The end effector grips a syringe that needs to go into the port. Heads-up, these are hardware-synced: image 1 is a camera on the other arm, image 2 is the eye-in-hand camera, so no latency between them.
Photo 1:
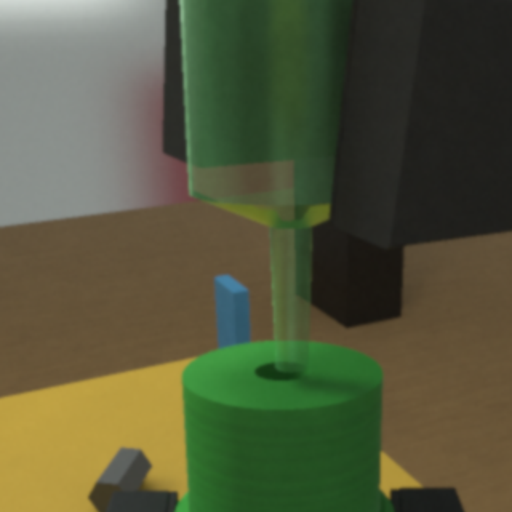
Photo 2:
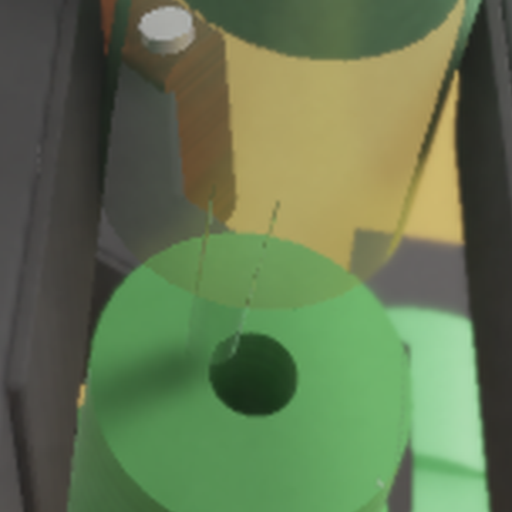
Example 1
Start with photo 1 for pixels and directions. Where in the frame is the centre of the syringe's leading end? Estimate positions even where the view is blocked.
(292, 366)
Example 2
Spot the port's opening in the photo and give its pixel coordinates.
(282, 371)
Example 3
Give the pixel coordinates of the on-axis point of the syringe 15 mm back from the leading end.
(290, 202)
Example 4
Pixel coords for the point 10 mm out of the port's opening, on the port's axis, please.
(280, 268)
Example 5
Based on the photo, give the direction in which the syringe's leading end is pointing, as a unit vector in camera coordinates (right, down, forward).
[0.02, 0.95, 0.30]
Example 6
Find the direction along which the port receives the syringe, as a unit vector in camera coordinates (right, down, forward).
[0.02, 0.95, 0.30]
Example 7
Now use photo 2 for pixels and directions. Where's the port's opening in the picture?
(253, 373)
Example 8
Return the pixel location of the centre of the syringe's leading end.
(211, 341)
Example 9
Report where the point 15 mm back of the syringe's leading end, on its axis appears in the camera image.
(250, 176)
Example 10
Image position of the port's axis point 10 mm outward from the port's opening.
(281, 268)
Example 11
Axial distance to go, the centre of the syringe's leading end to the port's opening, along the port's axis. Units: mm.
1 mm
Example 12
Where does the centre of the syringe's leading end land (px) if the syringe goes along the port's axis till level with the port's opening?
(208, 354)
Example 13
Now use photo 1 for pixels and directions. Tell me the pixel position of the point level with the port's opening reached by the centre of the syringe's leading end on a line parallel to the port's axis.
(292, 380)
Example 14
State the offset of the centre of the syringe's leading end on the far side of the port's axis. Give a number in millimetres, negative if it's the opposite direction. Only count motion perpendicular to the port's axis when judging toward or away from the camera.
-3
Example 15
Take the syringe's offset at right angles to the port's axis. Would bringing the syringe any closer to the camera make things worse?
Yes
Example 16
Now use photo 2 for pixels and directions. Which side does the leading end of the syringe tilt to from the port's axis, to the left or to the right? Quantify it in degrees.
0.0 degrees
